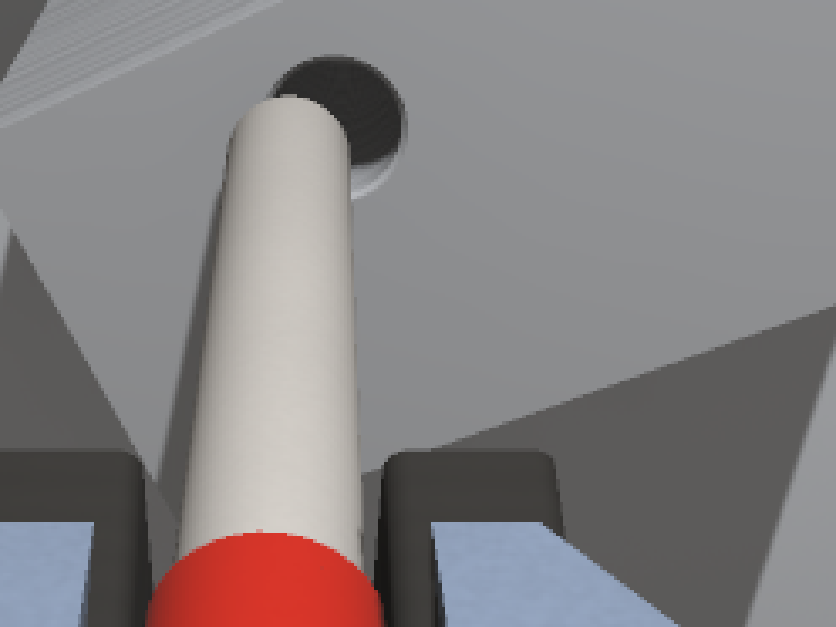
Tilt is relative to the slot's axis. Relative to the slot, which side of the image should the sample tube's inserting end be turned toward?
Right
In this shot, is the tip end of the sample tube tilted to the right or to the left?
It's tilted to the left.
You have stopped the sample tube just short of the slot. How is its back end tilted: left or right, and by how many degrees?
Right, 2°
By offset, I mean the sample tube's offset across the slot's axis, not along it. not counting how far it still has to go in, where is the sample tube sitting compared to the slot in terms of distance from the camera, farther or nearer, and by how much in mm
farther, 1.5 mm
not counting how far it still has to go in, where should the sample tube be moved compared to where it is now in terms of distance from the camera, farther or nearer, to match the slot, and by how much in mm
nearer, 1.5 mm
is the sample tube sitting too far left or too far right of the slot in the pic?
too far left
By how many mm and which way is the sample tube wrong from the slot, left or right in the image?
3.8 mm left
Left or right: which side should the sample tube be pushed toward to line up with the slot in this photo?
right
